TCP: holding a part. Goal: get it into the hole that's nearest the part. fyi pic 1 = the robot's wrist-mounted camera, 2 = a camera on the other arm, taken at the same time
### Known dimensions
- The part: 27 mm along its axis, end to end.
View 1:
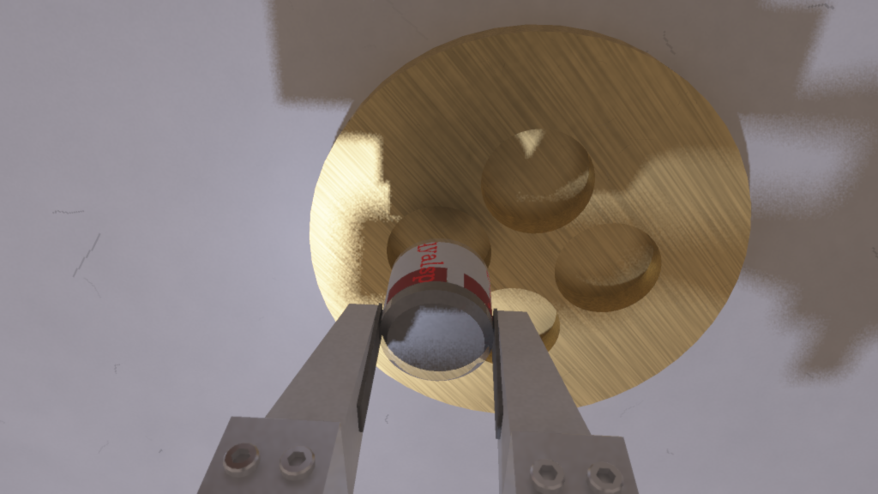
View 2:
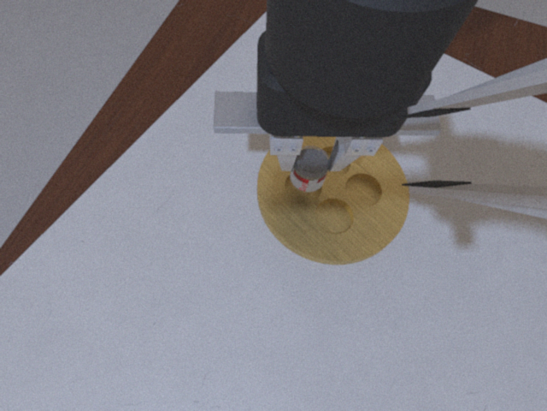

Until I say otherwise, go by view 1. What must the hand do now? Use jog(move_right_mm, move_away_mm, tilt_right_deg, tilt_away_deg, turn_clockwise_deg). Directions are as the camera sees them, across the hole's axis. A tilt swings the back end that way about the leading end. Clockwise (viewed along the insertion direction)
jog(-1.0, 0.0, 0, 0, 0)
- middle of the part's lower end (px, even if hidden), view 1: (440, 277)
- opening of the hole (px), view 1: (438, 253)
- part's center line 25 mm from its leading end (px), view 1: (435, 339)
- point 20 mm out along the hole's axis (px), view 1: (435, 294)
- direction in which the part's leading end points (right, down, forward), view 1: [0.04, -0.49, 0.87]
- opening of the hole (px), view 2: (303, 186)
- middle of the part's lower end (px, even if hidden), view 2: (306, 178)
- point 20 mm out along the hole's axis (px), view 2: (306, 173)
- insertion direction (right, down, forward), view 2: [-0.05, 0.41, 0.91]
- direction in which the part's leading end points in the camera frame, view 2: [-0.06, 0.41, 0.91]
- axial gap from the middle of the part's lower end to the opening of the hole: 12.0 mm
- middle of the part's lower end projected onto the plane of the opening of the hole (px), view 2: (304, 186)
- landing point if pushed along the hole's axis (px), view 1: (442, 254)
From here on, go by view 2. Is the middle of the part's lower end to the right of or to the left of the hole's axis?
right
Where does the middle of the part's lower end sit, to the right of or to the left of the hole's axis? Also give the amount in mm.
right, 1.0 mm
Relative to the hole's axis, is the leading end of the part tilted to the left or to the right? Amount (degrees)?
0°
